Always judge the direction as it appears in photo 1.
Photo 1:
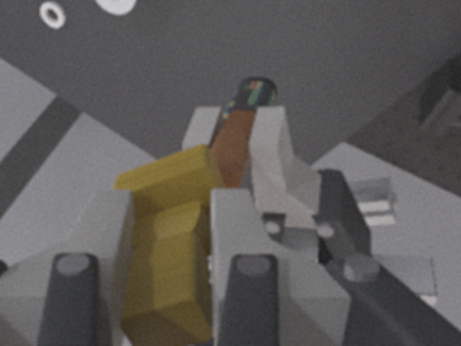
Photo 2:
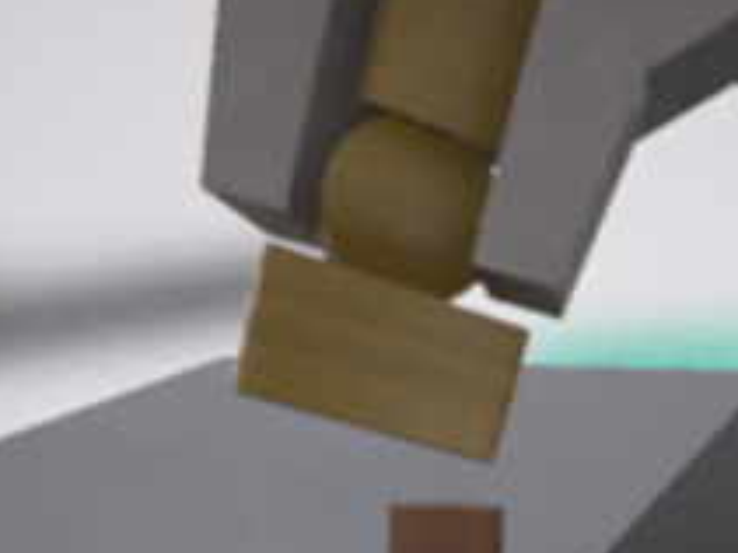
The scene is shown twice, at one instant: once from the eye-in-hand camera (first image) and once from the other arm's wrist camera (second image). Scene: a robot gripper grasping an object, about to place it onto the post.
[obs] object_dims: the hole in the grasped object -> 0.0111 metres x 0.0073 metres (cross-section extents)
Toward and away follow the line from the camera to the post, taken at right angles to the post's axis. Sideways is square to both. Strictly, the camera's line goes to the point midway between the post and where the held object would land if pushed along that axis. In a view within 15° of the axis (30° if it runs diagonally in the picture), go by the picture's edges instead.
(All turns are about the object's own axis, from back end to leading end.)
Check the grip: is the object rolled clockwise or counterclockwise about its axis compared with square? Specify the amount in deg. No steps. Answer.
counterclockwise, 21°
